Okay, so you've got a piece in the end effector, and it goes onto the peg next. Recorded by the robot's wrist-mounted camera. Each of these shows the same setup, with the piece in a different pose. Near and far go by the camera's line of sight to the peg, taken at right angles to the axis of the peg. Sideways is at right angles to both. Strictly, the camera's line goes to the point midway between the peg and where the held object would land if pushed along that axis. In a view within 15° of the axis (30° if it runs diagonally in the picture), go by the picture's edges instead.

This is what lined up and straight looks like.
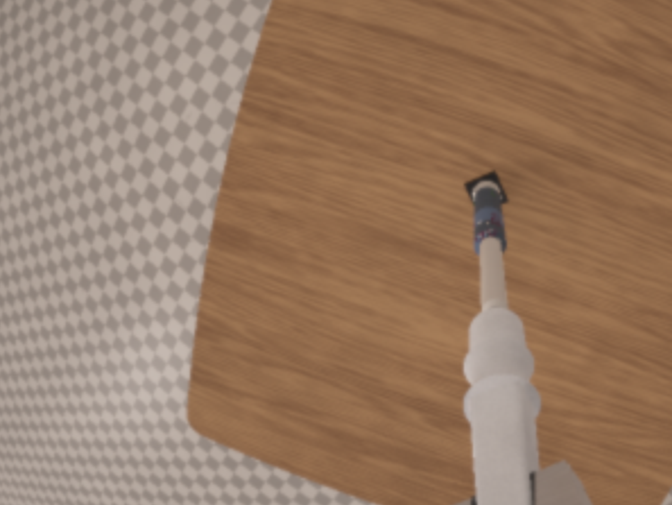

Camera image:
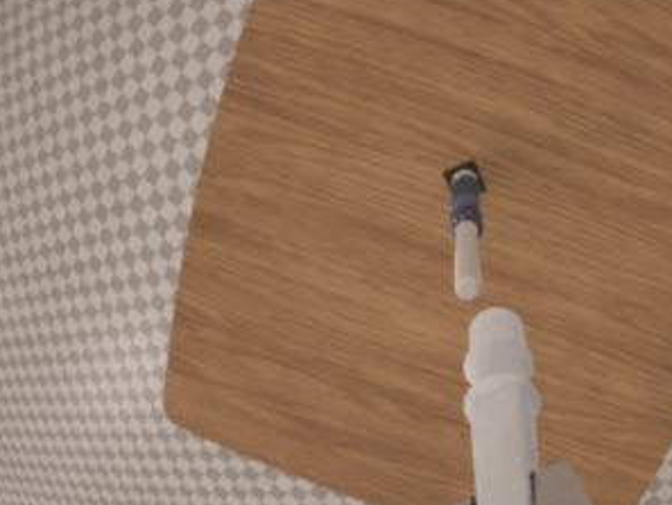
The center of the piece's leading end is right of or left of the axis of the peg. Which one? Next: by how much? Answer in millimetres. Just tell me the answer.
7.8 mm right
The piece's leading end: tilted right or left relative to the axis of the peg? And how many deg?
1 degree right
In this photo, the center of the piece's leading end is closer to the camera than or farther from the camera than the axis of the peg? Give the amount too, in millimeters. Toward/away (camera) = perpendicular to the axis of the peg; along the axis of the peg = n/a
7.6 mm farther
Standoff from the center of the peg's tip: 13.5 mm

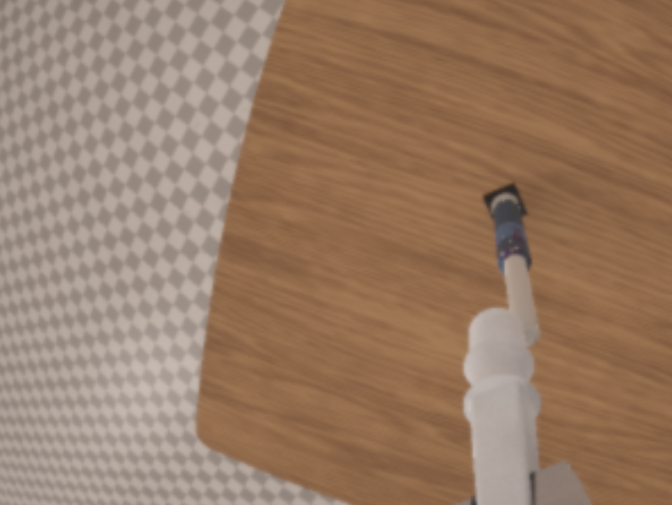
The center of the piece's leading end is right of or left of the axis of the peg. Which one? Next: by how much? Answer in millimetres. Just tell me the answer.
9.0 mm left
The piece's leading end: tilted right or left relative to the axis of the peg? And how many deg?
0 degrees
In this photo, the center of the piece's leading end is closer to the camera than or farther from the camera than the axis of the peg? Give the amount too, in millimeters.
5.1 mm closer
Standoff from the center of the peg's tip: 2.3 mm

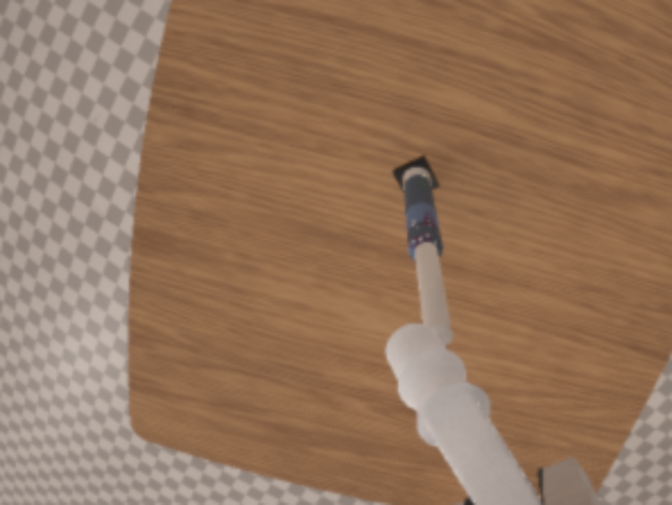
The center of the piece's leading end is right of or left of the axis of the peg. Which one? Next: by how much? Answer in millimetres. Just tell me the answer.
8.5 mm left
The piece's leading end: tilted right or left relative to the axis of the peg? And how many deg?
14 degrees left
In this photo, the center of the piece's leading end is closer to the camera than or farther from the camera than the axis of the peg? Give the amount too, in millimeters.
2.2 mm closer
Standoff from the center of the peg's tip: 4.4 mm

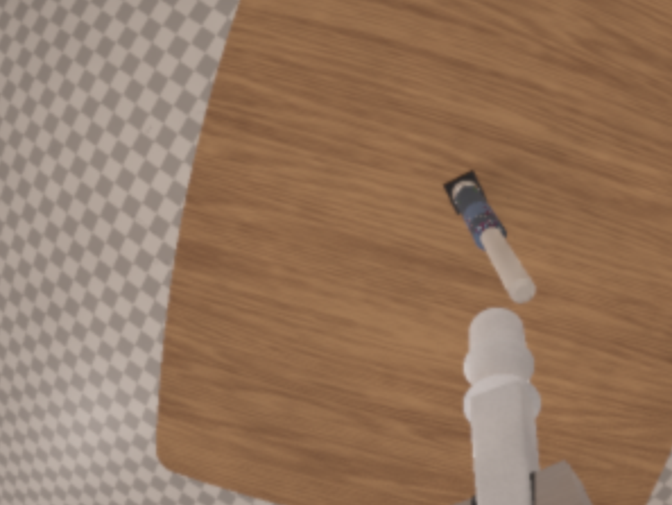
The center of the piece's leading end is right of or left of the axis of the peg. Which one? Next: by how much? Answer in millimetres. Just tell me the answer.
12.9 mm left
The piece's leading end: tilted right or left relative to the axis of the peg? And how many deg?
10 degrees right
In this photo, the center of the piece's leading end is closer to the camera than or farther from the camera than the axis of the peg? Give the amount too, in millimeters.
1.6 mm farther
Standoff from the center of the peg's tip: 11.2 mm

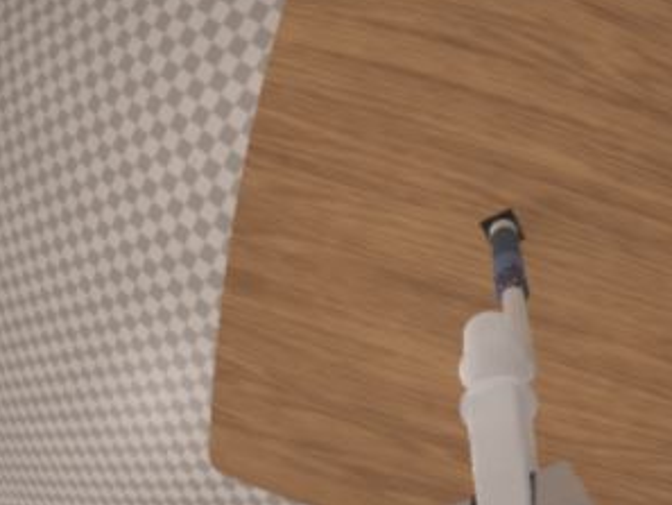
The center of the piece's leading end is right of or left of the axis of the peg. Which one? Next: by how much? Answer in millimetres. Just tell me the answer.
9.3 mm left
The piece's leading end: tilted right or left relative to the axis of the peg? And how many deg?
1 degree left
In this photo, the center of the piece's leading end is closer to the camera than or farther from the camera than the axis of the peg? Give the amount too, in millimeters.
16.9 mm closer
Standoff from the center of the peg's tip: 0.4 mm

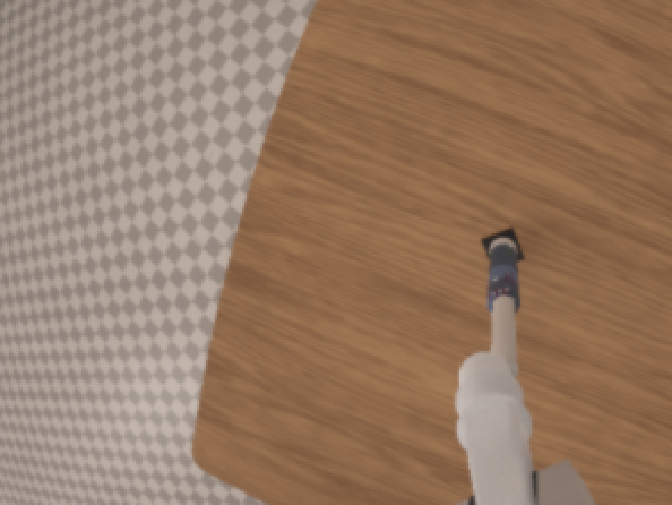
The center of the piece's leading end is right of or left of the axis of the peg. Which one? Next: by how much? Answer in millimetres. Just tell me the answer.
6.1 mm left
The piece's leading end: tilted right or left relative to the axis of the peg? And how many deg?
5 degrees left
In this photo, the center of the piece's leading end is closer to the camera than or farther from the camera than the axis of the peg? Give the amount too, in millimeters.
0.0 mm
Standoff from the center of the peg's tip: 1.5 mm

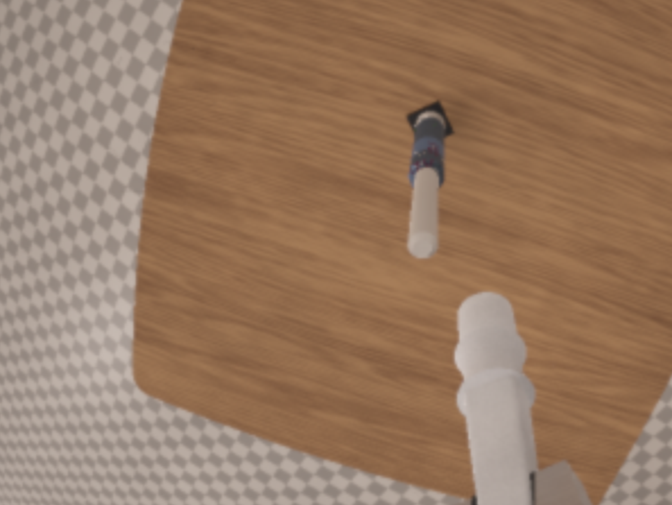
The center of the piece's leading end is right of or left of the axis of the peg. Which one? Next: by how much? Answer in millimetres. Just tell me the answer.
17.4 mm right
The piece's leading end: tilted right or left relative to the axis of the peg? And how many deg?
0 degrees
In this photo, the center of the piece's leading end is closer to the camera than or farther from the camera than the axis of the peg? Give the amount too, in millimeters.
21.3 mm farther
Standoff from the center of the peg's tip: 4.5 mm
